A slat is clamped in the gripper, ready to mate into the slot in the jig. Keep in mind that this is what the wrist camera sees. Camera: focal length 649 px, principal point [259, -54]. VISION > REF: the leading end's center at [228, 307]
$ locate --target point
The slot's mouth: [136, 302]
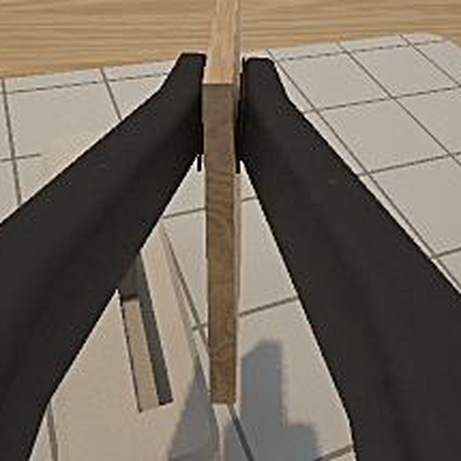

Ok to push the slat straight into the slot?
No. Tilt the slat's tail end 9 degrees towards the camera, pivoting on its leading end. Turn it 19 degrees counterclockwise, as seen from its tail end. Shift the slat 21 mm left and 6 mm away from the camera. Then slide it straight in.

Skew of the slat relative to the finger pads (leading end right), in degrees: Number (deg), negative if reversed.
5
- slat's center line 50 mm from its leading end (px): [225, 102]
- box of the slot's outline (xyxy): [107, 220, 173, 413]
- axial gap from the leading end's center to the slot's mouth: 5 mm
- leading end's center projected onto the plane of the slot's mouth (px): [227, 321]
